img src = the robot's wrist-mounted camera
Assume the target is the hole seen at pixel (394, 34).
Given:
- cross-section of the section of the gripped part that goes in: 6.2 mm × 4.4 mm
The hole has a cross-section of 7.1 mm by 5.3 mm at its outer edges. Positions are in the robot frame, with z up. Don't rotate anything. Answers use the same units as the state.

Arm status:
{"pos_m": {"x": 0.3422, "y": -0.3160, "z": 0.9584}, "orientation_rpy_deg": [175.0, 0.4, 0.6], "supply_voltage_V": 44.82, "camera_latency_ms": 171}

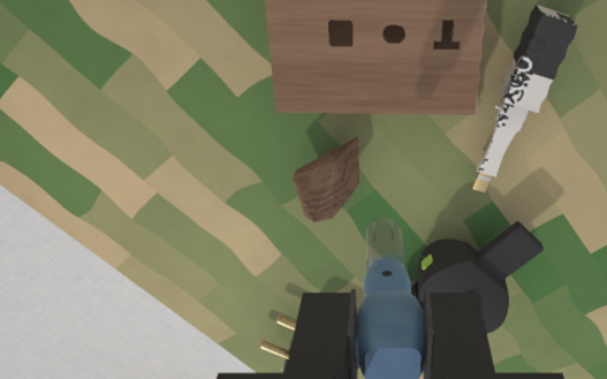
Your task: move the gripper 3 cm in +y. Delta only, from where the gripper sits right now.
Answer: {"x": 0.0000, "y": 0.0300, "z": 0.0000}

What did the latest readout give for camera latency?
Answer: 171 ms
